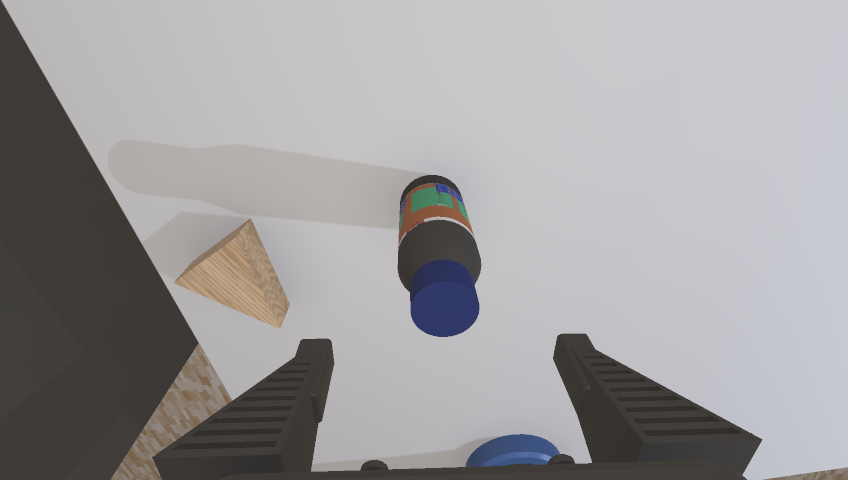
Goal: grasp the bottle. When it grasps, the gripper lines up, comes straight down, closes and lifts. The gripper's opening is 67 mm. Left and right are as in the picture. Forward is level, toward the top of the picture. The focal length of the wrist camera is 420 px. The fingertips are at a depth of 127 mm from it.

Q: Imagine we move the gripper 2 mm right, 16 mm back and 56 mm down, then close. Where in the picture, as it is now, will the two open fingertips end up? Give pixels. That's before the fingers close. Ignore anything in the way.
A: [362, 290] and [515, 287]

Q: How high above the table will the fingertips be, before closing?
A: 93 mm

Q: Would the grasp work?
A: Yes.
